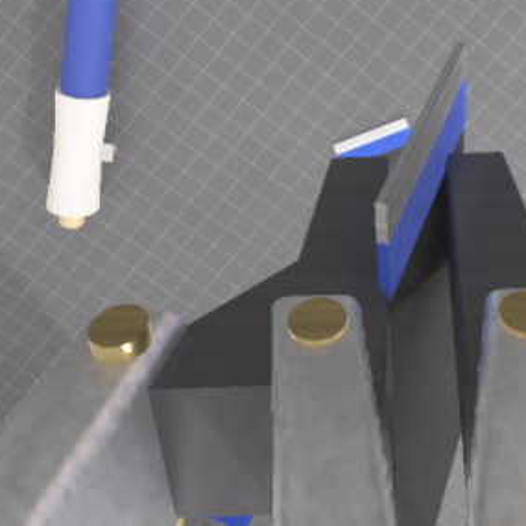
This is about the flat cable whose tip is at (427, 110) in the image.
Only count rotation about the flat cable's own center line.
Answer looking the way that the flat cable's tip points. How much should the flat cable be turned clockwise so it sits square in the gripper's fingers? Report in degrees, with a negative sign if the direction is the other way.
17

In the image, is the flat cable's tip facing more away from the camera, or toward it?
Toward
